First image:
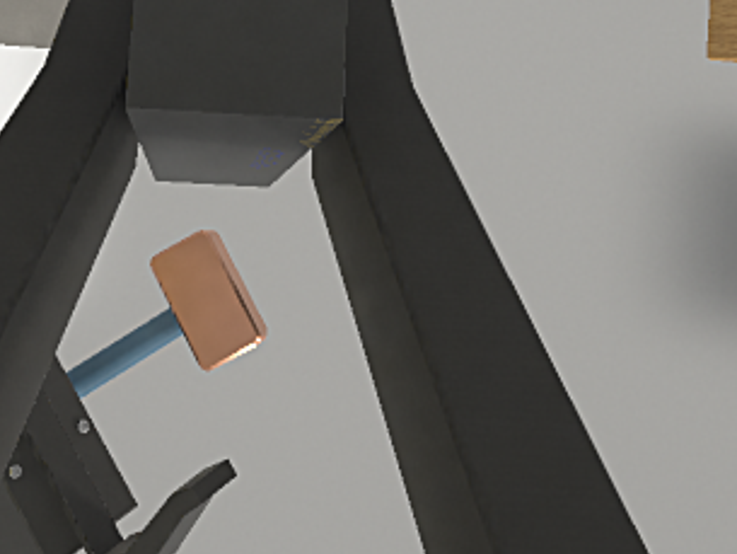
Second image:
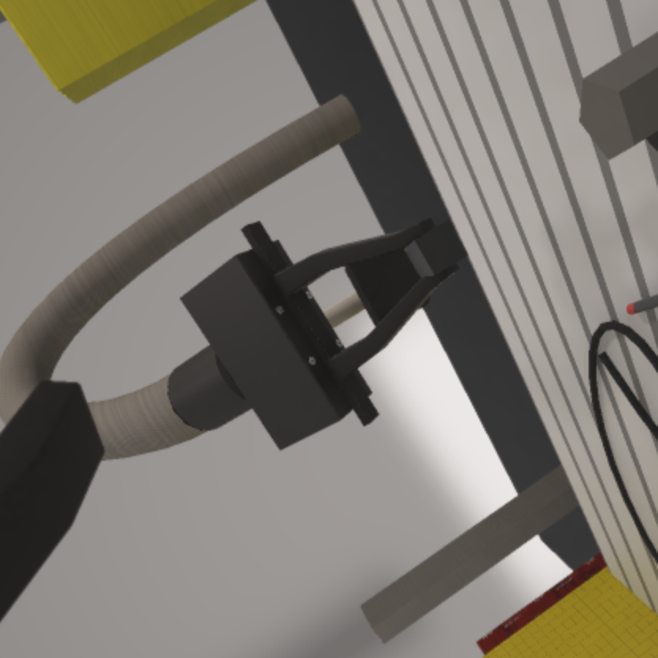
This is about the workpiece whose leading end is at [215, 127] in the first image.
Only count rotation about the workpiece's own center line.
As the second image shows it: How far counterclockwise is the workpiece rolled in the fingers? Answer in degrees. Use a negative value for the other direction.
0
